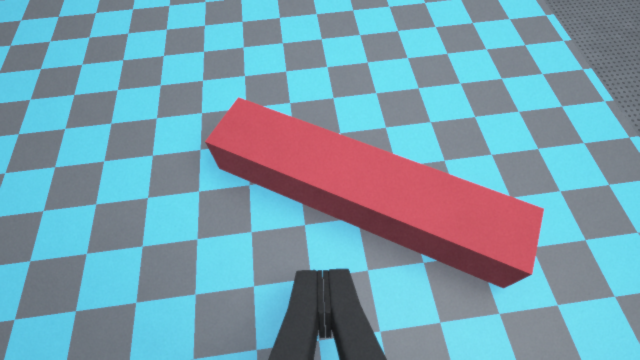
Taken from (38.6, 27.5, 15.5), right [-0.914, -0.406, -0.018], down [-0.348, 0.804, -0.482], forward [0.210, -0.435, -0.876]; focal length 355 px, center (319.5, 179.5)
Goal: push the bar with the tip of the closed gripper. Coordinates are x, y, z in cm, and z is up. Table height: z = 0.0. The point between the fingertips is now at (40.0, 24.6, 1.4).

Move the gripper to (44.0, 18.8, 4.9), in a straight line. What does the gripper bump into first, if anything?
Nothing

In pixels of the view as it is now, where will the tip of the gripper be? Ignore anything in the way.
(289, 85)

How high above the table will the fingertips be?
4.9 cm
